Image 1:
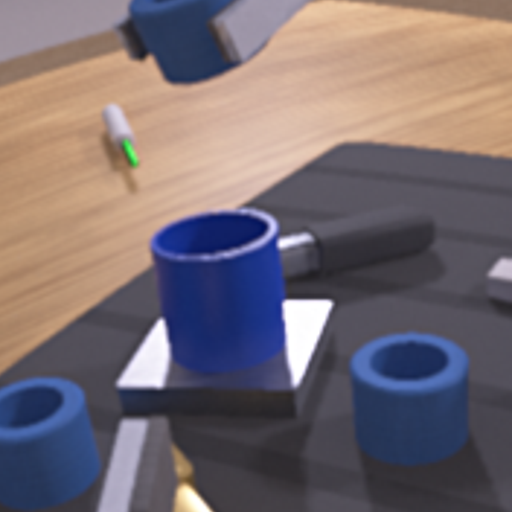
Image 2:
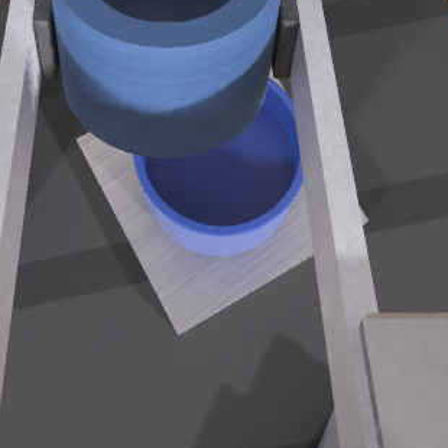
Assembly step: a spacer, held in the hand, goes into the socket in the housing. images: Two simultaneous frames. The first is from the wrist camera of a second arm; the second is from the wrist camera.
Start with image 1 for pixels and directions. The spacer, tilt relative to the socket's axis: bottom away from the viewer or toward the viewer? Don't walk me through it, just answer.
Away
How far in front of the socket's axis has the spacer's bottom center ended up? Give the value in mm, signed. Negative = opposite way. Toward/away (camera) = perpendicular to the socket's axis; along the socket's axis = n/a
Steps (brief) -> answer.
Image 1: bottom at (216,51), socket at (212,232)
Image 2: bottom at (165,71), socket at (220,145)
Let g be the gap along the axis, d the offset away from image 1's camera, and s the offset to the right in image 1
s ≈ 6.4 mm
In image 1 it looks 42.9 mm out along the axis: 0.93 g + 0.37 d = 42.9
In image 2 it looks -8.1 mm across the axis (right is positive): 0.8 d - 0.61 s = -8.1
Solving: g = 48.2 mm, d = -5.2 mm
So: 5.2
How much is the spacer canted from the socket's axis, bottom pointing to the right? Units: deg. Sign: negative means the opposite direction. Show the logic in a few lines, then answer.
Bottom at (216,51)
10 mm back along its center line: (199,17)
If it were straight, that would be at (212,11)
The difference has a component of 13.1 px to the left
At about 4.36 px/mm, that's 13.1 / 4.36 = 3.0 mm
Its back end leans asin(3.0 / 10) = 17° that way, so its bottom points to the right
So: 17
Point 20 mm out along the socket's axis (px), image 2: (222,117)
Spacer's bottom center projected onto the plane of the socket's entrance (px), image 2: (177,151)
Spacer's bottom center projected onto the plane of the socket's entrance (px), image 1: (238,237)
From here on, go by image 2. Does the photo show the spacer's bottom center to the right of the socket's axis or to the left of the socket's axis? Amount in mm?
8.2 mm left
